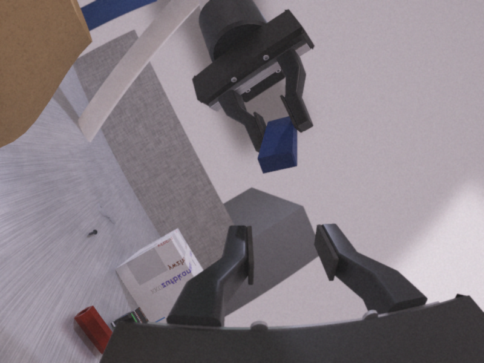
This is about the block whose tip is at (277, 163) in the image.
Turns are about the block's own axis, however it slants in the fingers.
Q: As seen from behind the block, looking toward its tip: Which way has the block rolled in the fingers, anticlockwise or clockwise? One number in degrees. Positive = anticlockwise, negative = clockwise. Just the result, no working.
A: +16

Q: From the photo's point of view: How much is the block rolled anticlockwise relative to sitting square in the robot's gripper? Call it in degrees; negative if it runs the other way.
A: -16

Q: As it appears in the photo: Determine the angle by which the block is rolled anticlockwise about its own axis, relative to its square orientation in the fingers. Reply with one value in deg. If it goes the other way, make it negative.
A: -16

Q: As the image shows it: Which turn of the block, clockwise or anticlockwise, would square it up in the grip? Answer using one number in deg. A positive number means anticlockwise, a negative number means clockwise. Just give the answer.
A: +16
